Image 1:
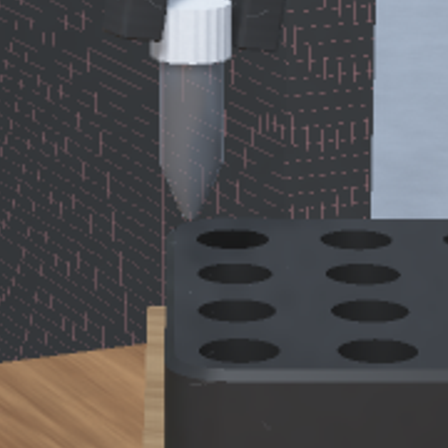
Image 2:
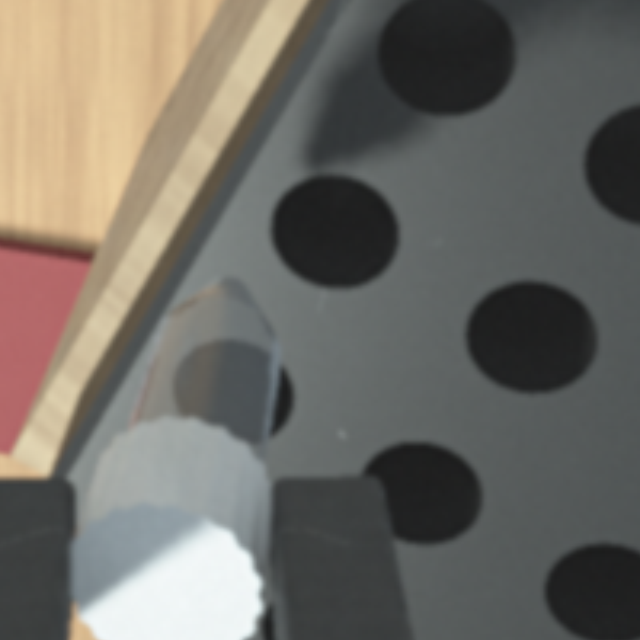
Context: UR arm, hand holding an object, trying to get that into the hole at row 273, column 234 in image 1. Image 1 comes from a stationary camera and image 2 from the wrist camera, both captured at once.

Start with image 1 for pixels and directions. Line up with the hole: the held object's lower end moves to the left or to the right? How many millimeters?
Right, 9.3 mm
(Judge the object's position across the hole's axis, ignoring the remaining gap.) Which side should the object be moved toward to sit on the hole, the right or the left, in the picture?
right
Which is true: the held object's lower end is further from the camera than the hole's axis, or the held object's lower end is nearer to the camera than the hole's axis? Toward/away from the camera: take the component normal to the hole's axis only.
Nearer
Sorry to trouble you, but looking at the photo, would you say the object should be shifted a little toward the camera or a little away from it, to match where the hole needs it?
away
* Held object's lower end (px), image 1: (190, 216)
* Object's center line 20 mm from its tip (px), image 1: (190, 122)
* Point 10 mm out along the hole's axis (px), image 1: (235, 227)
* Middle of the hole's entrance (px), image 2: (334, 232)
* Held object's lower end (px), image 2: (232, 289)
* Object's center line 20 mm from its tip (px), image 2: (206, 399)
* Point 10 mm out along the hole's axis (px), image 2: (329, 276)
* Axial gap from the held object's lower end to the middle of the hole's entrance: 13.7 mm
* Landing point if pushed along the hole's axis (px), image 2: (246, 228)
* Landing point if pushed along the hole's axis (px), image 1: (190, 280)
